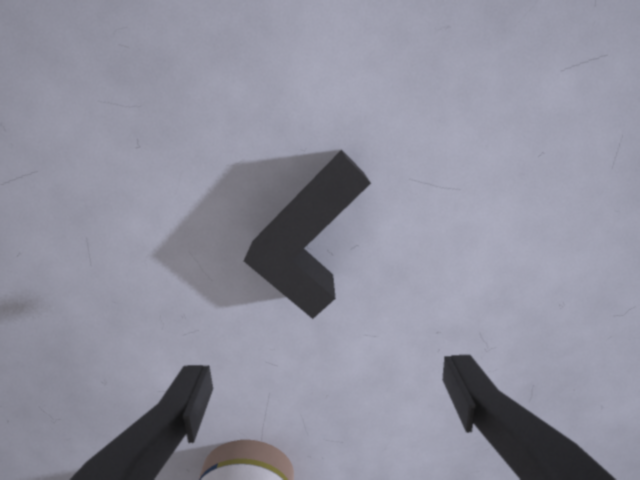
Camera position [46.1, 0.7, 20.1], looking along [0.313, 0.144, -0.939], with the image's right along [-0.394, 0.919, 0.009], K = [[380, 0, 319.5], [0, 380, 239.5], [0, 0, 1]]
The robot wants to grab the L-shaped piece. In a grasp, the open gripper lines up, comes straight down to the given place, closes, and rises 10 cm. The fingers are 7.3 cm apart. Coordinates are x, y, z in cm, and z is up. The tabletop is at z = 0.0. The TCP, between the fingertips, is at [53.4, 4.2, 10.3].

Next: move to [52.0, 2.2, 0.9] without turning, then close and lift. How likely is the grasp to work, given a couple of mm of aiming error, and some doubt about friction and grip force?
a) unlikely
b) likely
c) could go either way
b

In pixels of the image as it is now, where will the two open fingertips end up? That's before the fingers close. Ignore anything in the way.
[228, 223] and [366, 218]

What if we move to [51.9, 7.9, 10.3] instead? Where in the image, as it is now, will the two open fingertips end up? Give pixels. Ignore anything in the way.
[338, 377] and [568, 369]

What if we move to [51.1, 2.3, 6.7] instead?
[207, 250] and [400, 242]
